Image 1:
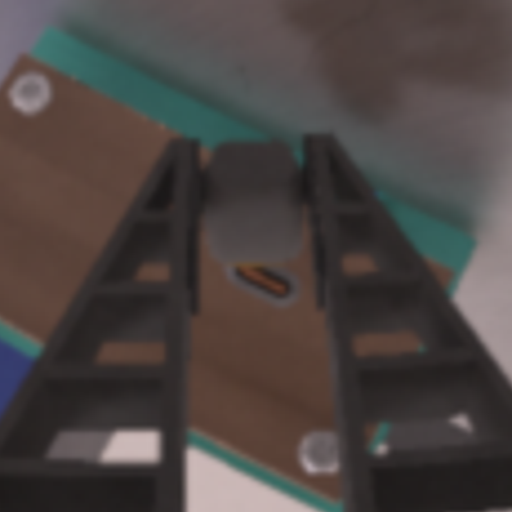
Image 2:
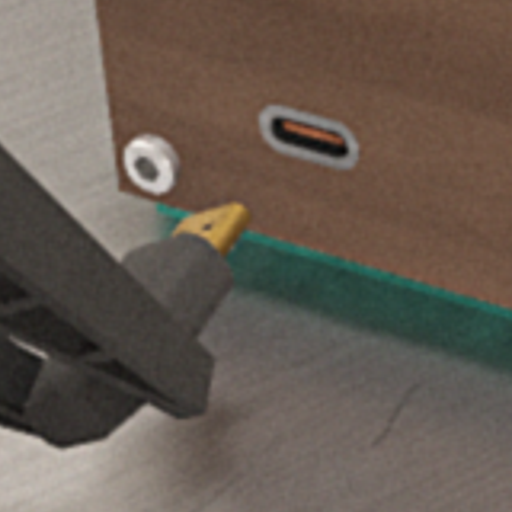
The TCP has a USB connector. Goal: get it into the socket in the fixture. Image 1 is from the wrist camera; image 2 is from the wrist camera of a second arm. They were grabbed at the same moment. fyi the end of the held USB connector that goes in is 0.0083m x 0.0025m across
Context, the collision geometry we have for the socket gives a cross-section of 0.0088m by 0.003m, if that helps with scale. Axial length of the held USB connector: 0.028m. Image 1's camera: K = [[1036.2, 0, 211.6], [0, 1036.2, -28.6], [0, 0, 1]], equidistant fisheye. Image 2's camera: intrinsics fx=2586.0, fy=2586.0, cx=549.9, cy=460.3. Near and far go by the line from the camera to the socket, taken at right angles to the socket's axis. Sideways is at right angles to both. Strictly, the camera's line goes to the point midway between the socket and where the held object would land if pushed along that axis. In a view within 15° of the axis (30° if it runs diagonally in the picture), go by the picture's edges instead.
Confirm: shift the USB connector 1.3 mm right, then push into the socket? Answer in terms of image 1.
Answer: No. Swing the USB connector's tail end 8° down in the image, pivoting on its tip. Roll it 30° clockwise, as seen from its tail end. Then make that move, and slide it straight in.

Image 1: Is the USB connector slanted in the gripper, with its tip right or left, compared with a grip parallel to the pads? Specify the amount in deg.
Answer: 0°
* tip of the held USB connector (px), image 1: (255, 257)
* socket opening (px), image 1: (263, 278)
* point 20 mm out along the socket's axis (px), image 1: (267, 249)
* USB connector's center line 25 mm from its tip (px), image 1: (252, 174)
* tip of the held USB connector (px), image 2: (217, 219)
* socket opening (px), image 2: (309, 137)
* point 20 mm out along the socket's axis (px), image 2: (193, 242)
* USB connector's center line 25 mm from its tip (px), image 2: (83, 399)
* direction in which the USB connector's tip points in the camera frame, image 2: [0.37, -0.67, 0.64]
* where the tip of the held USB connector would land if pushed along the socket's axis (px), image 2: (316, 130)
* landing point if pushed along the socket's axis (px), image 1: (253, 282)
